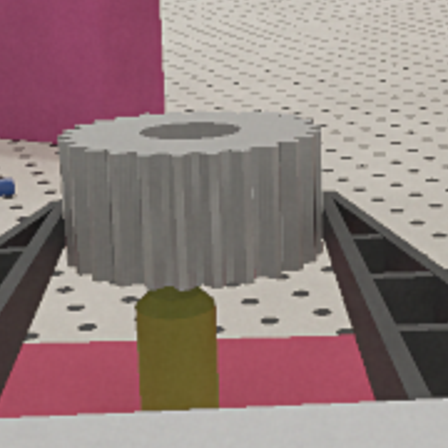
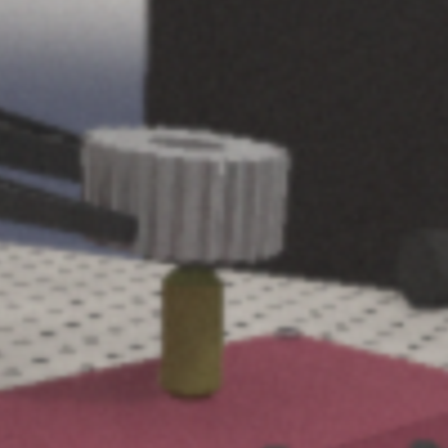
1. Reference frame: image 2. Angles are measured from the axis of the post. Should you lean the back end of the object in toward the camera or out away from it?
away
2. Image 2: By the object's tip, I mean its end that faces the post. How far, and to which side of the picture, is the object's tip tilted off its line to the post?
2° to the left
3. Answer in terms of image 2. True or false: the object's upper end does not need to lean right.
true
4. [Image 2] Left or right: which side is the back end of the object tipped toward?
Right
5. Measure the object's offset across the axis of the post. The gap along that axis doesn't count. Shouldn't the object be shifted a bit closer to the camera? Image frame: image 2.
No
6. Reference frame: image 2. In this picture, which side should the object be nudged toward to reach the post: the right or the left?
It should be nudged toward the right.
